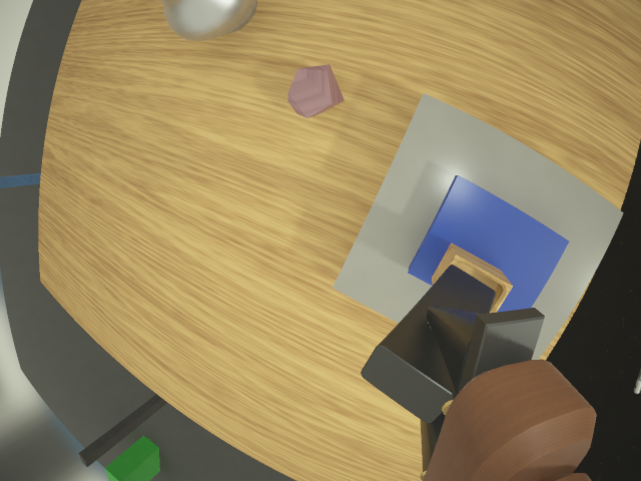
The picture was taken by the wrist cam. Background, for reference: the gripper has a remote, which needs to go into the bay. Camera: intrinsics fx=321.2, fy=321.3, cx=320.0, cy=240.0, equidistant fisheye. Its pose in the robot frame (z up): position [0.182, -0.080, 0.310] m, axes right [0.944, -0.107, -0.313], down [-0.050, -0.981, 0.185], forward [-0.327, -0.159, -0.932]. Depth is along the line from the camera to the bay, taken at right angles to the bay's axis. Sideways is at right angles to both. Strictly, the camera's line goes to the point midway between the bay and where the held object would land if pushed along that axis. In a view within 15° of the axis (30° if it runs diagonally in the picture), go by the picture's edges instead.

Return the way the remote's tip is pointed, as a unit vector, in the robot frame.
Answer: [0.32, 0.03, -0.95]
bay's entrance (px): (473, 290)
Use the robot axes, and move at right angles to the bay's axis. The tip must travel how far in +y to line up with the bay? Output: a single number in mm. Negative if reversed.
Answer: -4
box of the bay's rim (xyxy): [439, 261, 506, 318]
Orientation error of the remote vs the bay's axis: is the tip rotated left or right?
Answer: right
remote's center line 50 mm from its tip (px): (444, 327)
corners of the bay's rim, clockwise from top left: (457, 261), (506, 288), (487, 318), (439, 292)
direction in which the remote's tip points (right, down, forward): [0.59, -0.22, 0.77]
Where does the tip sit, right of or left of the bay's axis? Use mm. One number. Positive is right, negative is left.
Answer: -4
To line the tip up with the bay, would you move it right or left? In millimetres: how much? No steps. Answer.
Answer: right, 4 mm
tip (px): (466, 289)
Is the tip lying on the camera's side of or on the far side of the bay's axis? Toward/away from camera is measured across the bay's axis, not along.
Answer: camera's side
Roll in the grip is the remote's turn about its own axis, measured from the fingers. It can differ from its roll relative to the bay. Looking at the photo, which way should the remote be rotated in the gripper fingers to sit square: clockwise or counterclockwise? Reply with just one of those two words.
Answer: counterclockwise
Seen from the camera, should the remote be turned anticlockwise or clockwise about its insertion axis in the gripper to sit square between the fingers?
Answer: Anticlockwise
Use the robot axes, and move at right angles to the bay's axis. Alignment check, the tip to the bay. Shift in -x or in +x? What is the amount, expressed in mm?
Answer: +x, 6 mm
